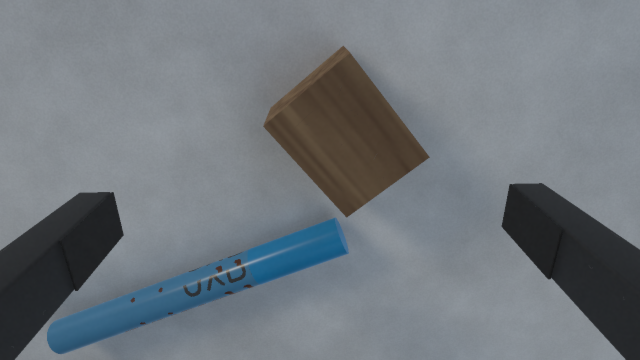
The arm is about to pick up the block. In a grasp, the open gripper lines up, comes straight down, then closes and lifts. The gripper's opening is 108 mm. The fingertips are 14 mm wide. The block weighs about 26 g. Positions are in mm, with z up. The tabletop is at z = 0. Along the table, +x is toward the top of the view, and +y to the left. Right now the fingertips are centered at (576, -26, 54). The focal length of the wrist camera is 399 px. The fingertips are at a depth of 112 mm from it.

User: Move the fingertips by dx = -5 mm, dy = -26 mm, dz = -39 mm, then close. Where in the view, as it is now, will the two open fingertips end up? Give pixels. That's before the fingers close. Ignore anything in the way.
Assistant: (237, 176) and (523, 171)

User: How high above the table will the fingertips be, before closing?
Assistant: 15 mm

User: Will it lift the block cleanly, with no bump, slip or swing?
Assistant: No
